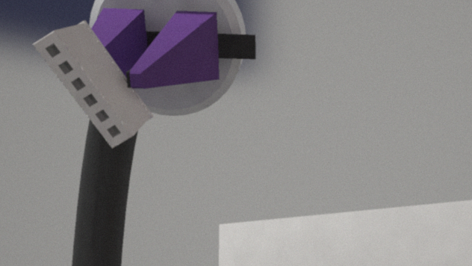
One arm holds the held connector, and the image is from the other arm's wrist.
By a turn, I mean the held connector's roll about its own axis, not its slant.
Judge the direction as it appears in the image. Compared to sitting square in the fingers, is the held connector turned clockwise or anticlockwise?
Anticlockwise

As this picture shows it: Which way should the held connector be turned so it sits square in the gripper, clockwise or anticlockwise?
Clockwise
